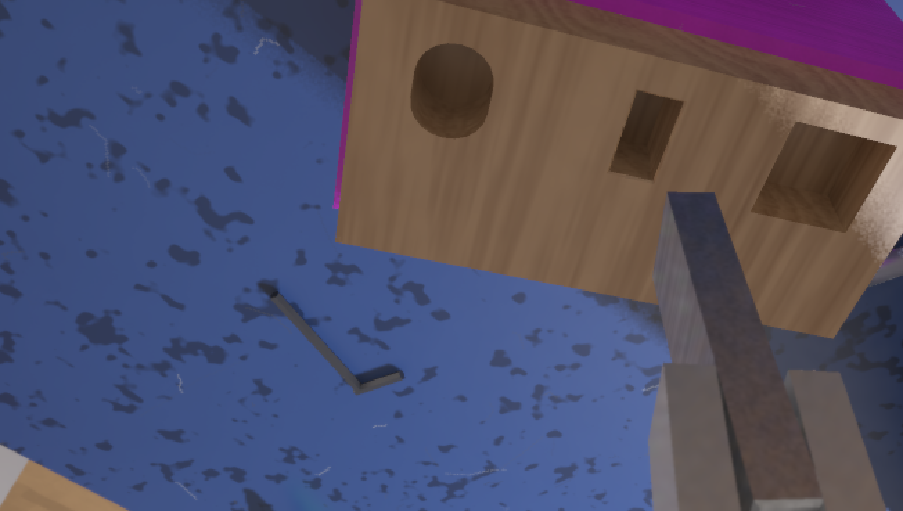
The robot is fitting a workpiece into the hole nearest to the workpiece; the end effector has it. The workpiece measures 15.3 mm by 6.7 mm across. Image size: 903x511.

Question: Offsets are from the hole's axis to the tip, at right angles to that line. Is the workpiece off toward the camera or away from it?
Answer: toward
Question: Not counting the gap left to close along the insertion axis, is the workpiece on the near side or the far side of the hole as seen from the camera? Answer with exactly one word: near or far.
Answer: near
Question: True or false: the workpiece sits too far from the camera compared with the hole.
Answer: False
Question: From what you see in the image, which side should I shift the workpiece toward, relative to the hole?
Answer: The left
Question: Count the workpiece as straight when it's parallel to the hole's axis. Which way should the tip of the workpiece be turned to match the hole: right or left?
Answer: Right
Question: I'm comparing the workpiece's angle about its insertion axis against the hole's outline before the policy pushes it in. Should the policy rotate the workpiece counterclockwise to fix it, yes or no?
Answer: No.
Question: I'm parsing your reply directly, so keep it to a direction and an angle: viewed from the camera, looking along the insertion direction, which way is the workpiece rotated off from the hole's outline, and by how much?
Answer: counterclockwise 11°
